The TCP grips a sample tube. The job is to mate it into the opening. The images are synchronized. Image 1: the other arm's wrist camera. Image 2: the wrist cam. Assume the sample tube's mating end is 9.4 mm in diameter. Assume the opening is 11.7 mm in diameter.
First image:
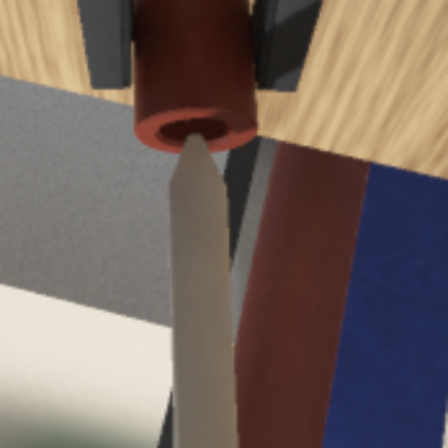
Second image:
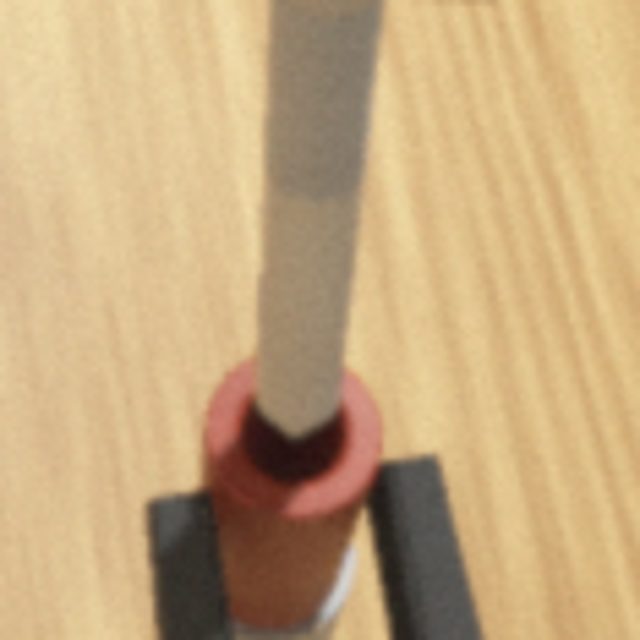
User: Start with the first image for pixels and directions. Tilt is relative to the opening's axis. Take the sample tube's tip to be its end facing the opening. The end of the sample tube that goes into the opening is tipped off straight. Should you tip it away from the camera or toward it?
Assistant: away
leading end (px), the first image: (194, 136)
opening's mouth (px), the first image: (196, 133)
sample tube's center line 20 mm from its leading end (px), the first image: (199, 261)
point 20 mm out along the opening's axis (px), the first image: (200, 256)
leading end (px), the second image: (295, 426)
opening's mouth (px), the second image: (293, 430)
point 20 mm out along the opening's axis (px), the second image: (307, 363)
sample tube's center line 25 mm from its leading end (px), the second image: (304, 307)
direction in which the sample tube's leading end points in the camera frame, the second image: [0.01, 0.60, 0.80]
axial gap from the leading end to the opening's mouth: 0 mm
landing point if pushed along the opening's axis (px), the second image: (295, 427)
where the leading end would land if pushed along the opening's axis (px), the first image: (194, 134)
